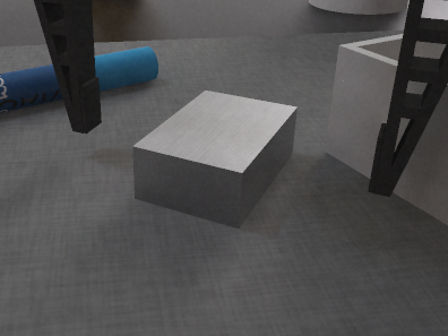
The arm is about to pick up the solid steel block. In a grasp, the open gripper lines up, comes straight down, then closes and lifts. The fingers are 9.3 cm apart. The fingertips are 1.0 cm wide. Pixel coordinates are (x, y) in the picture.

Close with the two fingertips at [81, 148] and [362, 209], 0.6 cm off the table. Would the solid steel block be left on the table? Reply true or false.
false
